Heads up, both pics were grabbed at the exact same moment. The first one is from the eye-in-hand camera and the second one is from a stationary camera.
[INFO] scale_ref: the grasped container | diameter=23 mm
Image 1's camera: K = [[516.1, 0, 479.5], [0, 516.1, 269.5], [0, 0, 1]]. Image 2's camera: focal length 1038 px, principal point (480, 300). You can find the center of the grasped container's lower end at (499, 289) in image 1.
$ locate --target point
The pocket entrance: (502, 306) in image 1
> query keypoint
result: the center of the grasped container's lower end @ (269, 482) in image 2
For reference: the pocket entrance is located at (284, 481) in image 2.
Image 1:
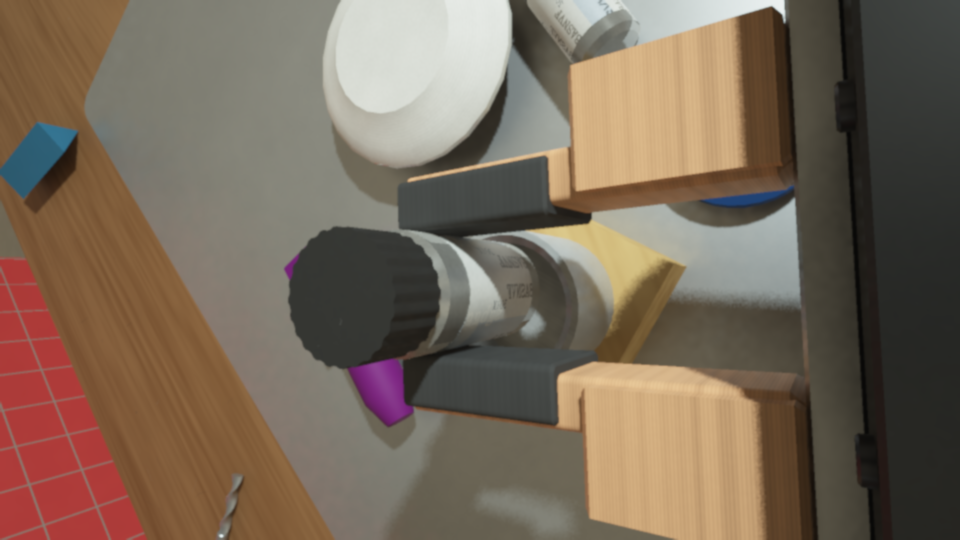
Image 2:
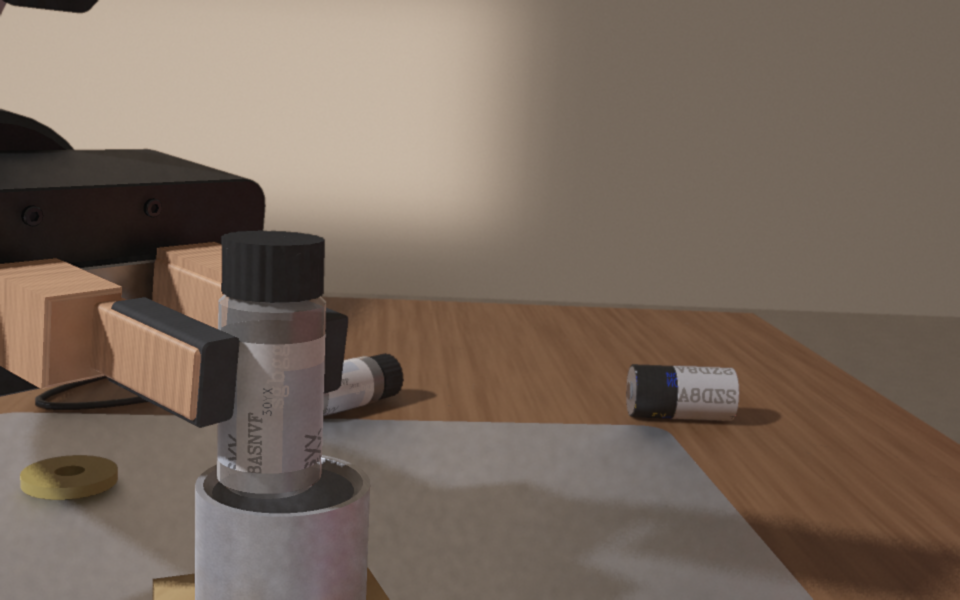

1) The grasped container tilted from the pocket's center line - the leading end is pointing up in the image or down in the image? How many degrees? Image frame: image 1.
0°
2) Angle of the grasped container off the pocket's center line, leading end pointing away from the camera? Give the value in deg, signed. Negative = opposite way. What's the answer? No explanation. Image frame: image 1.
0
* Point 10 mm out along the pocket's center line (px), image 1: (483, 308)
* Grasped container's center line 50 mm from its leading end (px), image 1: (363, 296)
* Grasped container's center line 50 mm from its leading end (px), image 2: (273, 264)
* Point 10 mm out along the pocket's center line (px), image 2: (284, 440)
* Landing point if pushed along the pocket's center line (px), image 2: (269, 487)
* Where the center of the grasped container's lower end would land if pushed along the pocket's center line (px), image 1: (501, 288)
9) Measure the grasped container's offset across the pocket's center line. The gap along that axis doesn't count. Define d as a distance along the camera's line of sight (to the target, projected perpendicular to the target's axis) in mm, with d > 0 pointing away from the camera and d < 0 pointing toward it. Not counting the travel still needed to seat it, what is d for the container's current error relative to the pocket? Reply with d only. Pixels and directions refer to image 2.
-3.0
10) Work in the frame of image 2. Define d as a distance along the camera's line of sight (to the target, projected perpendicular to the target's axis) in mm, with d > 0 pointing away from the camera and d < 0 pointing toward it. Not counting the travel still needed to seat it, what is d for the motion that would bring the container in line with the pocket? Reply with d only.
3.0
